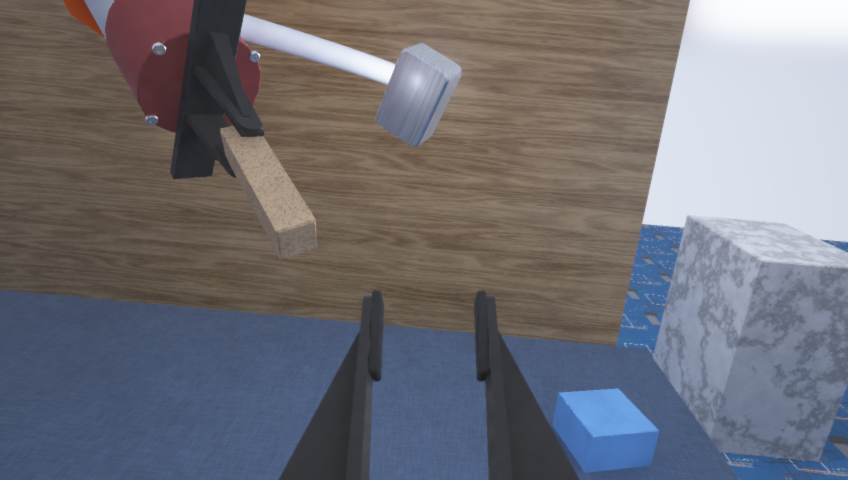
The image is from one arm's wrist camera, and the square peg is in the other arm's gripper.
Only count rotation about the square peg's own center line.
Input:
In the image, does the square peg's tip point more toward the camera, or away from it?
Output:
Toward
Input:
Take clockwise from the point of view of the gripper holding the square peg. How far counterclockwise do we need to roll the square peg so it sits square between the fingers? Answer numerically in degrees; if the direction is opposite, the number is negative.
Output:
18
